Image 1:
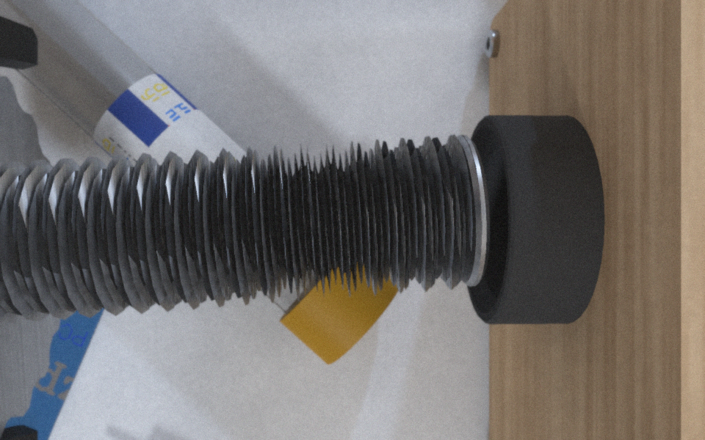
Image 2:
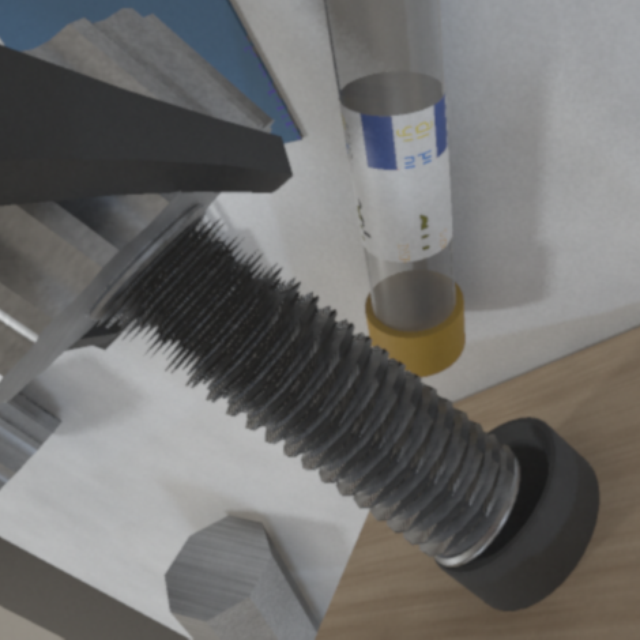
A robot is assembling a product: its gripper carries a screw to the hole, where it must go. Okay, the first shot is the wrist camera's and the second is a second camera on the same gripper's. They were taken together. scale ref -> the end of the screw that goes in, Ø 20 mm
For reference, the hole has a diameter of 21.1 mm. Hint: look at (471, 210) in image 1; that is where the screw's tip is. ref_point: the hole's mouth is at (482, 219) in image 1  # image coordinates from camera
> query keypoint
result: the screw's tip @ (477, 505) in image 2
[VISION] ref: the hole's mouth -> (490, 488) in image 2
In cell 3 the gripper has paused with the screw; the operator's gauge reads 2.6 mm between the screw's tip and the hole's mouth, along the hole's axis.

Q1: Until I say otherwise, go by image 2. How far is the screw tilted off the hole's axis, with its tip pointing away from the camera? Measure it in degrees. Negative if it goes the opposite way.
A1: -3
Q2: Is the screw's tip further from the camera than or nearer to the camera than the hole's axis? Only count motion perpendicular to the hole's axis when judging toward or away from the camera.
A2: nearer
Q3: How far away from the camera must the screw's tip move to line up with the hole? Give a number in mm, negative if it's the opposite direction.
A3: 4
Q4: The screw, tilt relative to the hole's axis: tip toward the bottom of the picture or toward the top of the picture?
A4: up
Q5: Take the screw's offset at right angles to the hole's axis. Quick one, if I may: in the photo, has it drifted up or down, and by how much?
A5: Down, 3 mm
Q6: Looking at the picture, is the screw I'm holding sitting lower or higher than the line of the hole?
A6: lower
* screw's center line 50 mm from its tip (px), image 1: (71, 238)
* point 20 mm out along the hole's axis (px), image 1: (333, 219)
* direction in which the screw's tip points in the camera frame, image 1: [1.00, -0.07, 0.05]
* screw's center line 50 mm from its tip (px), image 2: (211, 305)
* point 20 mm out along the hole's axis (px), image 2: (405, 415)
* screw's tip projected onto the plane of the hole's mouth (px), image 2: (488, 514)
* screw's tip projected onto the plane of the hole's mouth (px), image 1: (491, 210)
